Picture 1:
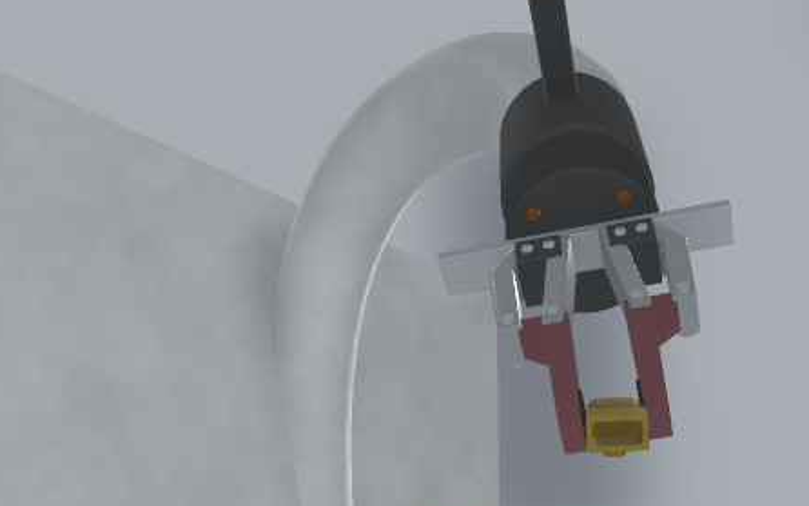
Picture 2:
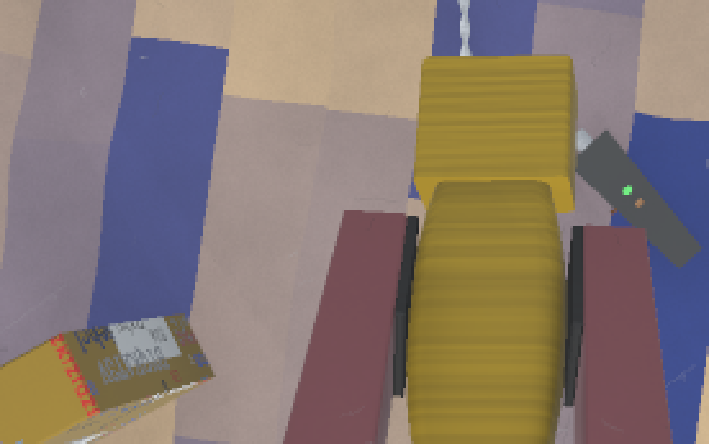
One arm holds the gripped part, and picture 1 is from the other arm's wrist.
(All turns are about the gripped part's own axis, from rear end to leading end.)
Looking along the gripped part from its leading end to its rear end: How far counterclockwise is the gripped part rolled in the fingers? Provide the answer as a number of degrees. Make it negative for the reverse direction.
-8
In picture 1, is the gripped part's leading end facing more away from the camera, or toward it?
Toward
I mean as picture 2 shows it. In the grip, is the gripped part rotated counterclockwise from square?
Yes
